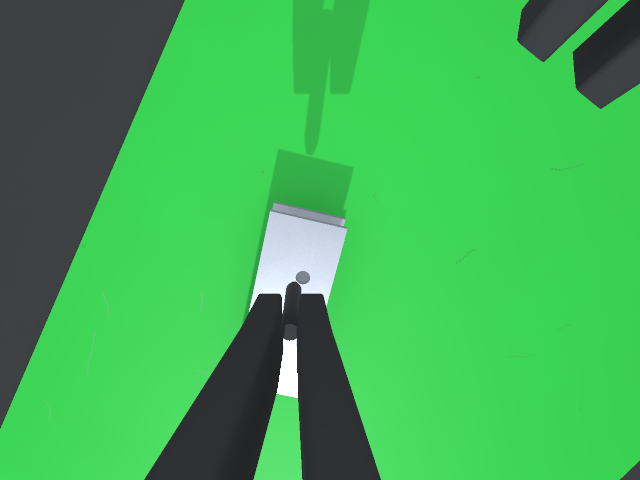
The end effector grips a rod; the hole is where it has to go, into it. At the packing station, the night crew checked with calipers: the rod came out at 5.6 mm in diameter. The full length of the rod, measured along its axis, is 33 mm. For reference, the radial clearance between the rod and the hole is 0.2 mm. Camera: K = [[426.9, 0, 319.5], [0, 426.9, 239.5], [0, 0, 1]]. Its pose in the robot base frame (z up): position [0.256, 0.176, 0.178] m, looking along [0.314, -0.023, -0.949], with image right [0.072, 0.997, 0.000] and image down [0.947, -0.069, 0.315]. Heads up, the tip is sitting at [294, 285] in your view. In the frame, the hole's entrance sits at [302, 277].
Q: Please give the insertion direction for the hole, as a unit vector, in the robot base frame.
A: [0.00, 0.00, -1.00]

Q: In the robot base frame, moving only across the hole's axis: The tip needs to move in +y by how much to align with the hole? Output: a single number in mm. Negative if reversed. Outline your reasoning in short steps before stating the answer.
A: Move right ≈ 3.0 mm, along [0.19, 0.98, 0.00]
Move away from the camera ≈ 4.0 mm, along [0.98, -0.19, 0.00]
y: 3.0 × 0.98 + 4.0 × -0.19 = 2.2 mm
Answer: +2.2

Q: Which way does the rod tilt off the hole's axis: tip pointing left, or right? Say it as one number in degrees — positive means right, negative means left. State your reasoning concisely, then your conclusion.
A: Tip at [294, 285]
30 mm back along its center line: [290, 327]
If it were straight, that would be at [288, 326]
The difference has a component of 1.8 px right
At about 3.31 px/mm, that's 1.8 / 3.31 = 0.5 mm
Its tail end leans asin(0.5 / 30) = 1° that way, so its tip points left
Answer: -1

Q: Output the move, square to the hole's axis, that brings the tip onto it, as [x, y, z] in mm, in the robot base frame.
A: [4.5, 2.2, 0.0]

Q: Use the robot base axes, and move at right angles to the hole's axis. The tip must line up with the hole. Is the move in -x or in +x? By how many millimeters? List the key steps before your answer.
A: Move right ≈ 3.0 mm, along [0.19, 0.98, 0.00]
Move away from the camera ≈ 4.0 mm, along [0.98, -0.19, 0.00]
x: 3.0 × 0.19 + 4.0 × 0.98 = 4.5 mm
Answer: +x, 4.5 mm

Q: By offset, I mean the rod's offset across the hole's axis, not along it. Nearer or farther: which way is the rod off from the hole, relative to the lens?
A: Nearer

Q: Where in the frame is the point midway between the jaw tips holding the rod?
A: [291, 324]

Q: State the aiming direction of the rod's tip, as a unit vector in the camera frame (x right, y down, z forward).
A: [-0.02, -0.32, 0.95]

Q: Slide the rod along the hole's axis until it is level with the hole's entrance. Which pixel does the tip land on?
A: [296, 267]

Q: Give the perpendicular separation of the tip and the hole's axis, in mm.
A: 5.0 mm
